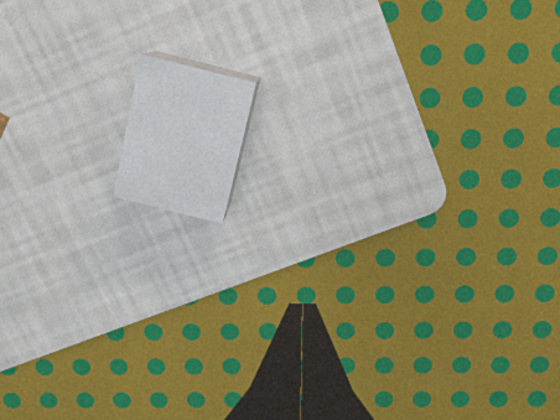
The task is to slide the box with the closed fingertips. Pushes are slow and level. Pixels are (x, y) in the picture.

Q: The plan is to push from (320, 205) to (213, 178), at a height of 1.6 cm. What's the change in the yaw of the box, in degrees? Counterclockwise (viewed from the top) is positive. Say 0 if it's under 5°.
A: -13
